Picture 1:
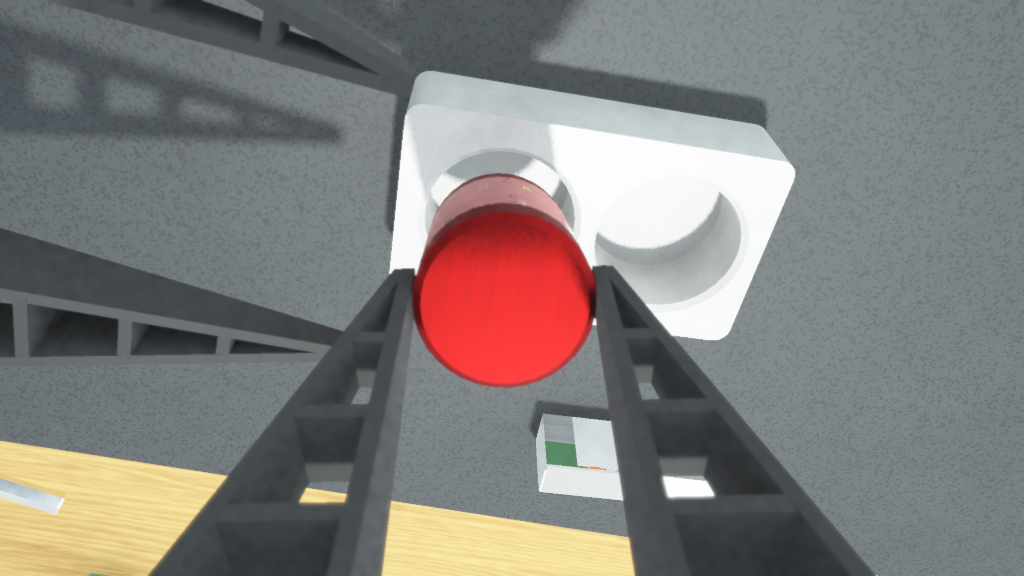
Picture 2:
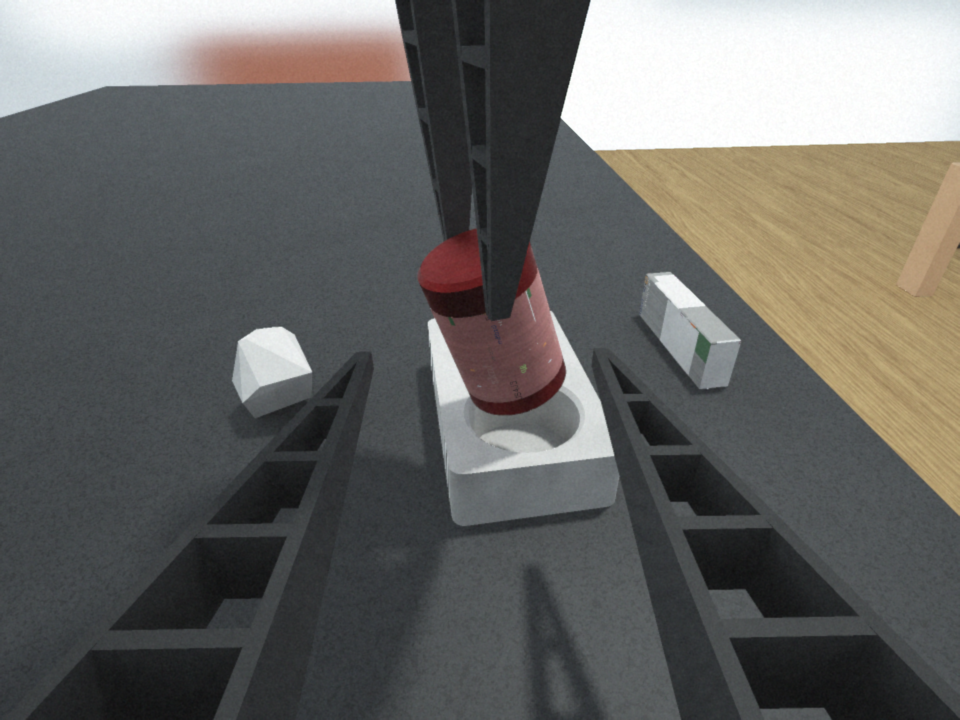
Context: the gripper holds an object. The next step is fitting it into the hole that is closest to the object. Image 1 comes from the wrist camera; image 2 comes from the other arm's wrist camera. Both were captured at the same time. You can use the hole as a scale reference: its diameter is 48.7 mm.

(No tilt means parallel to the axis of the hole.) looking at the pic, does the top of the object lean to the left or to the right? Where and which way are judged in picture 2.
left
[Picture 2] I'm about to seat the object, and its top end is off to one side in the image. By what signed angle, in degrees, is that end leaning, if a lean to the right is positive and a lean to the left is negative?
-17°
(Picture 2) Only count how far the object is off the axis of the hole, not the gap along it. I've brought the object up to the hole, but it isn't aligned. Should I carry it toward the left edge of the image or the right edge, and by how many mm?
The right edge, 3 mm
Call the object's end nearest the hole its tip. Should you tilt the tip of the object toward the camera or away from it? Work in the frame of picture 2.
toward
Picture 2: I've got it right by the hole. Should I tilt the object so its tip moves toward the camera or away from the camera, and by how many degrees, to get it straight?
Tip toward the camera, 6°
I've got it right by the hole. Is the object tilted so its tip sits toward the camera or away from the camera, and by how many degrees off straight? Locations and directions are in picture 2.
Tip away from the camera, 6°
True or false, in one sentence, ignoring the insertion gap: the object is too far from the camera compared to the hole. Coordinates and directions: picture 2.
False, it is not too far from the camera.
